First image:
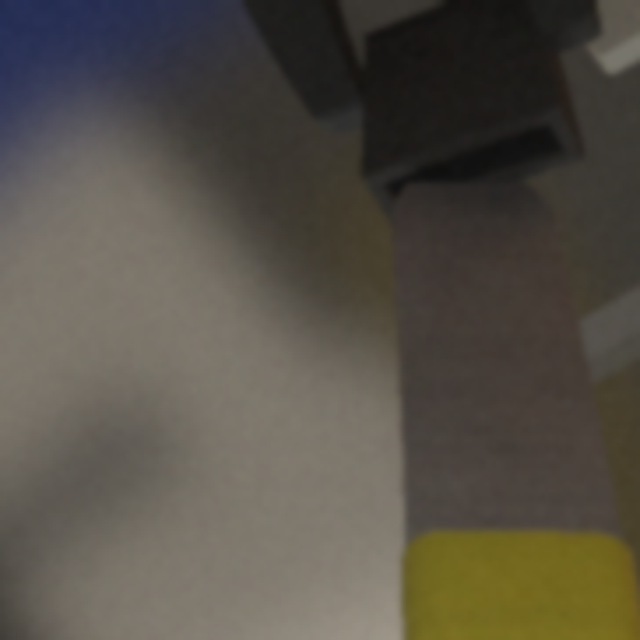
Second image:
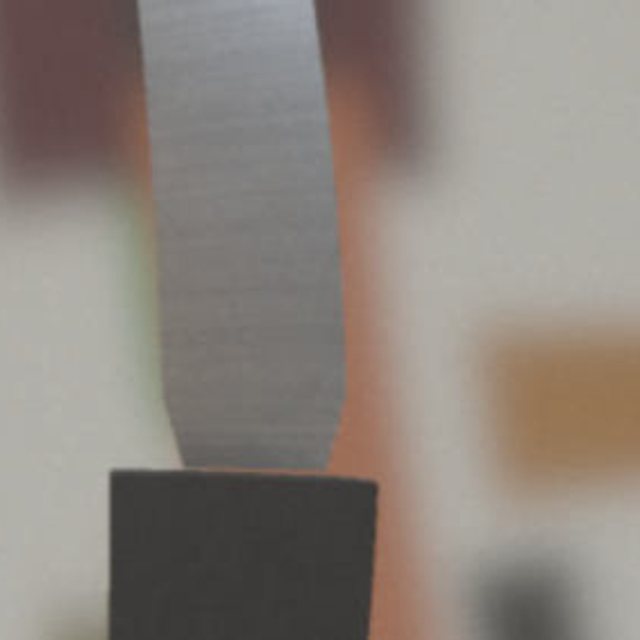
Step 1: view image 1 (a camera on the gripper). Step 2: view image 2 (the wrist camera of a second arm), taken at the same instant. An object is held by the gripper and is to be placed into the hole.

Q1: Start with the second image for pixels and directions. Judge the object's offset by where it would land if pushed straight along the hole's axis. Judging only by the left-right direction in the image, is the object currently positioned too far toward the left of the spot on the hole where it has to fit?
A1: No

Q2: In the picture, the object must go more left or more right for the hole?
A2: More left

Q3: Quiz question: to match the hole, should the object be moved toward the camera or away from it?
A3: Toward it

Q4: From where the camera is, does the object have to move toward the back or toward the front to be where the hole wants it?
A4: front

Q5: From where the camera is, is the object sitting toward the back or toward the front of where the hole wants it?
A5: back

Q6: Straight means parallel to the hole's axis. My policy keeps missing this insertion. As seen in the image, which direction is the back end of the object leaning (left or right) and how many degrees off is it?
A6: Left, 2 degrees

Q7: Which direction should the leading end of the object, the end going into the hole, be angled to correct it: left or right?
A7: left
